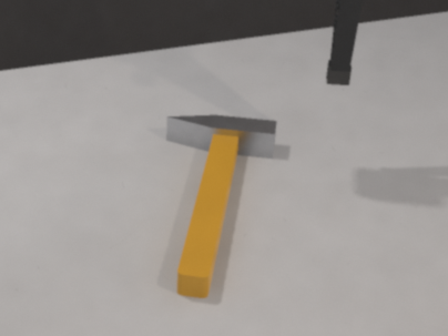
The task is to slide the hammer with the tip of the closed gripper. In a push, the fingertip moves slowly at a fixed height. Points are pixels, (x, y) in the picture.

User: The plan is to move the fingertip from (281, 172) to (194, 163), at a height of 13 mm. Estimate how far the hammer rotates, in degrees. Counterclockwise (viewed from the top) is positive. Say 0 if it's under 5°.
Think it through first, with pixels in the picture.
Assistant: In the picture, it goes mostly left.
The center of mass is at (228, 142).
The push's line passes below the center of mass.
Pushing left, below the center of mass, turns it clockwise.
Answer: -37
